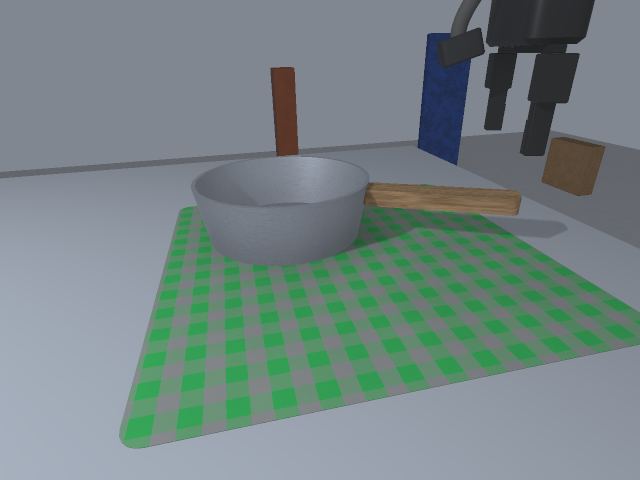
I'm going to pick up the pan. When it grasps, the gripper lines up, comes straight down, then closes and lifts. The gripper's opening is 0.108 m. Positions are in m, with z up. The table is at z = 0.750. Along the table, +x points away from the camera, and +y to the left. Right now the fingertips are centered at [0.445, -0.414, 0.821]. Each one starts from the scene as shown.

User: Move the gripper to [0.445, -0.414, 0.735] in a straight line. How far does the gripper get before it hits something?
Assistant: About 0.072 m

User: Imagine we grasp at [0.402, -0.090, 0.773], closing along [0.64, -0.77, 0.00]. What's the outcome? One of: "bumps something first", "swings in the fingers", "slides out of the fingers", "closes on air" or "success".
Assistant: bumps something first
